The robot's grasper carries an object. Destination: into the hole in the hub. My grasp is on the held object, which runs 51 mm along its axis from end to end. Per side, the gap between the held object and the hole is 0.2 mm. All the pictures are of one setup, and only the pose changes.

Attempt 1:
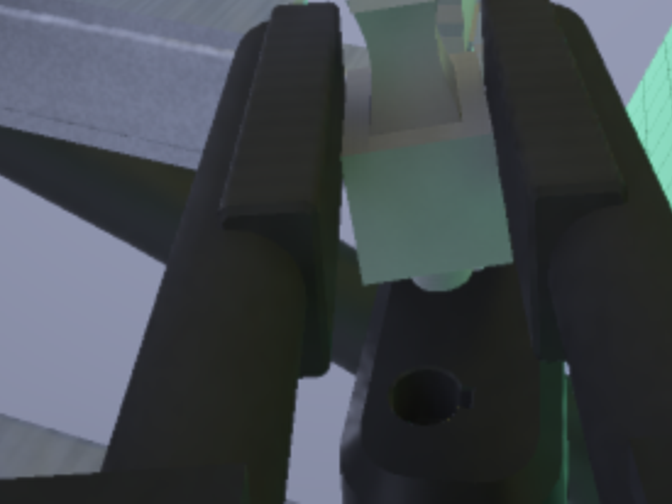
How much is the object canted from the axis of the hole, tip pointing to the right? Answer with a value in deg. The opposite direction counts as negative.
6
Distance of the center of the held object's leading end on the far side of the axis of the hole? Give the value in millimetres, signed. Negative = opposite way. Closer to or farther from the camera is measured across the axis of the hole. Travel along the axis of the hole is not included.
4
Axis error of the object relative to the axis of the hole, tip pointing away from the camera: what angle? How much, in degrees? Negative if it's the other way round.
0
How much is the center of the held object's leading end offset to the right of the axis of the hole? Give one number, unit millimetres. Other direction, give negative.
3
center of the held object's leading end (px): (442, 270)
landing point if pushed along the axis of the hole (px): (447, 363)

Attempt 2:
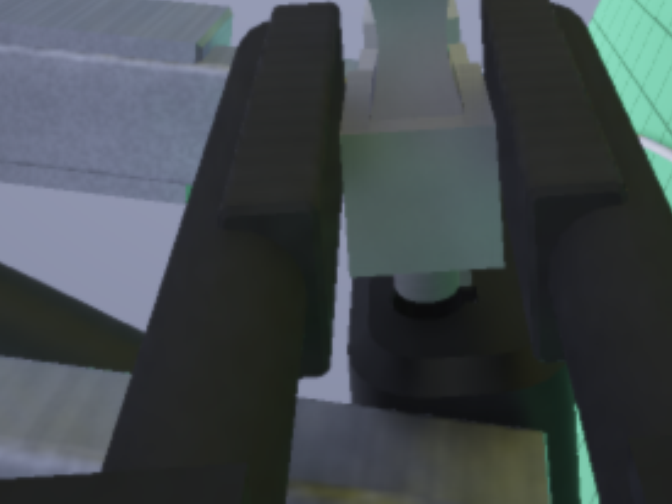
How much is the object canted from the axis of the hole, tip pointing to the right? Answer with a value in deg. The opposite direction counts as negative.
0
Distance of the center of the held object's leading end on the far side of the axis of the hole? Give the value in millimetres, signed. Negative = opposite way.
0
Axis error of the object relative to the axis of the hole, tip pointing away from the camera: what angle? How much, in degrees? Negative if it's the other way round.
0
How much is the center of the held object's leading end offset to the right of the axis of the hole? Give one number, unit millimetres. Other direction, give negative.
0
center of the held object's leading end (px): (427, 284)
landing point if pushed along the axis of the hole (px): (428, 297)

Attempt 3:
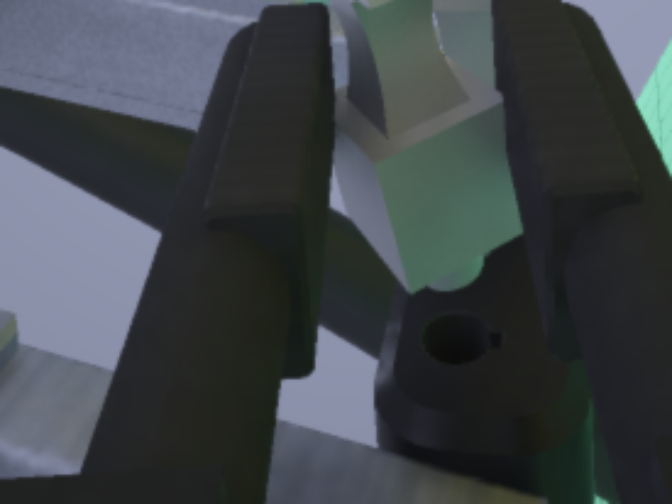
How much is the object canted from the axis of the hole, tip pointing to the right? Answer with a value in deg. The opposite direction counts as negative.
11
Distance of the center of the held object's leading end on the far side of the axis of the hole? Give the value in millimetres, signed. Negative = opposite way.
0
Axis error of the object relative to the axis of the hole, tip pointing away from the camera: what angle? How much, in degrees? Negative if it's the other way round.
-1
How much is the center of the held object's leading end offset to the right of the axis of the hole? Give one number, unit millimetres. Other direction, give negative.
0
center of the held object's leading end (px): (452, 269)
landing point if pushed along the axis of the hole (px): (456, 335)

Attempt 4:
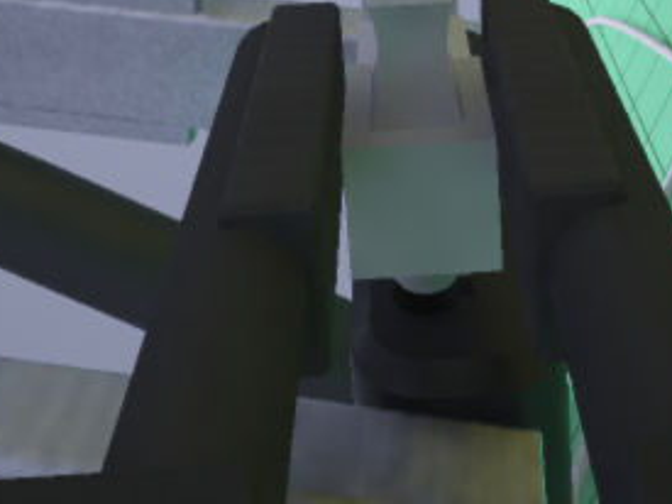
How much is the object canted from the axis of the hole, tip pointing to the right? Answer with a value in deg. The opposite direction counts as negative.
0
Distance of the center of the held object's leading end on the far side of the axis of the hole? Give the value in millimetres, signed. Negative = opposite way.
0
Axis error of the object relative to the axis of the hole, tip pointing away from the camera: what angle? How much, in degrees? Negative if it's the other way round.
0
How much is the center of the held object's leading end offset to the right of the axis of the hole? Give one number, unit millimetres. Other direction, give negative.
0
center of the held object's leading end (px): (426, 272)
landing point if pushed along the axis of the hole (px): (427, 289)

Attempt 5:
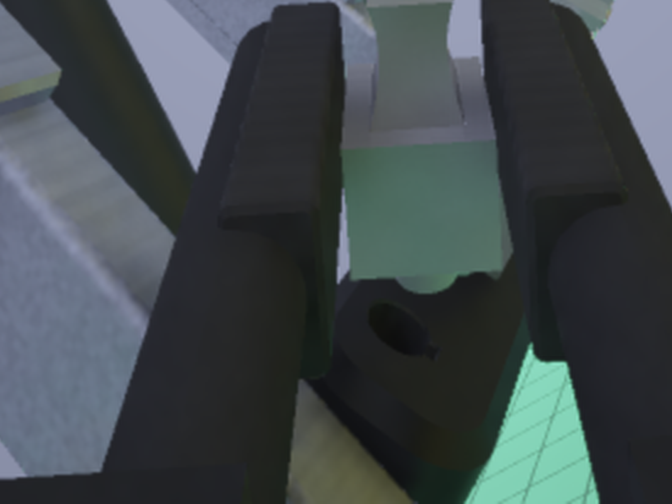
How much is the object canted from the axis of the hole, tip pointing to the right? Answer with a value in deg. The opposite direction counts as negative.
27
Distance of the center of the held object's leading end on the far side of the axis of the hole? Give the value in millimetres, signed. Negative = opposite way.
-2
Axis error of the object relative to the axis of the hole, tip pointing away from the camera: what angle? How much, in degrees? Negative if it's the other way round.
13
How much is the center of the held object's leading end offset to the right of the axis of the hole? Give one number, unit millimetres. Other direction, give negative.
0
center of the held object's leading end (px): (426, 272)
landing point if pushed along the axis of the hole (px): (392, 336)

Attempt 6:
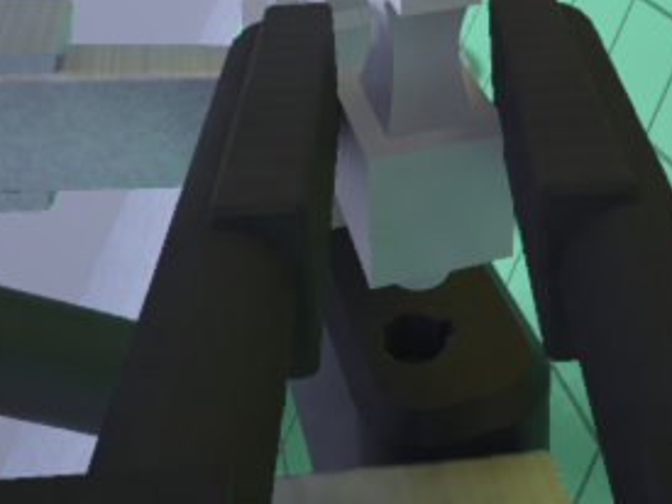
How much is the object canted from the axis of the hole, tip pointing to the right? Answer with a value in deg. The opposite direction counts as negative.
0
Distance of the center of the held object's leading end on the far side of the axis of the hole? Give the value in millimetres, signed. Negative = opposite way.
-3
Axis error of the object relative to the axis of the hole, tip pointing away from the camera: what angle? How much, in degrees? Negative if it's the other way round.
0
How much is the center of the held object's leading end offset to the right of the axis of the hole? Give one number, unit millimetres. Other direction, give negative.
1
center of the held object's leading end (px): (418, 268)
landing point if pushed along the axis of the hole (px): (419, 354)

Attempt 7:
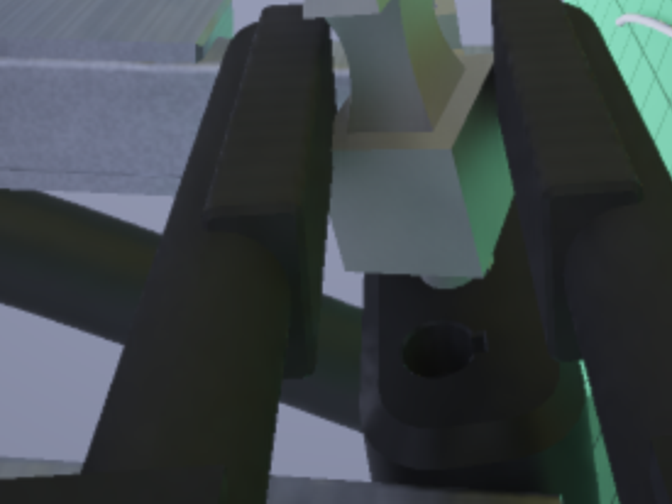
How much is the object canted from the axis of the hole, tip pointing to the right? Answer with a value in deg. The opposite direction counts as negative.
5
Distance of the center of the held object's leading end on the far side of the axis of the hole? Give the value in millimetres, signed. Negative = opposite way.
5
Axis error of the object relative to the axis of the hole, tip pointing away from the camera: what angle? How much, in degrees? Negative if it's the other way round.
1
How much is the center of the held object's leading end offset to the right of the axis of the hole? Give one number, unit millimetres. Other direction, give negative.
3
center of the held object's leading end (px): (451, 266)
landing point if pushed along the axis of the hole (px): (458, 308)

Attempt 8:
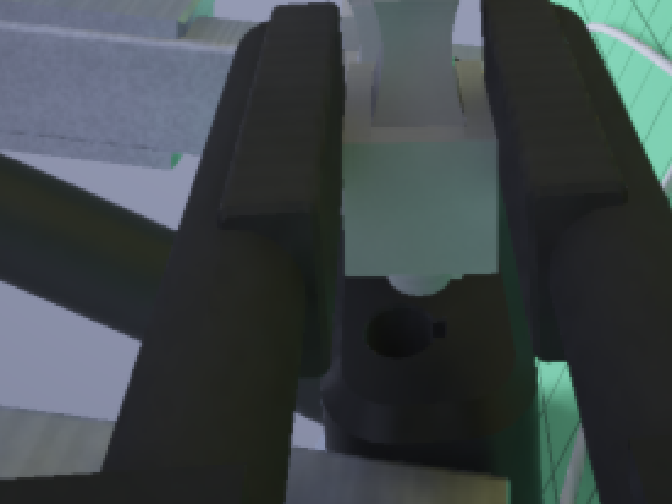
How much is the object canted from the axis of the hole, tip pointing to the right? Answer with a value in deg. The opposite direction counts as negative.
-3
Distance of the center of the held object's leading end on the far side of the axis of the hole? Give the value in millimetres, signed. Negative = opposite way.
0
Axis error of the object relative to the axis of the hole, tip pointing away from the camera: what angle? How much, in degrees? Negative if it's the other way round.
-1
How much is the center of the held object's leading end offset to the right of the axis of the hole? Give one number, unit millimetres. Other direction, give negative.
2
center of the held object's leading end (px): (419, 274)
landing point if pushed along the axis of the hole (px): (422, 326)
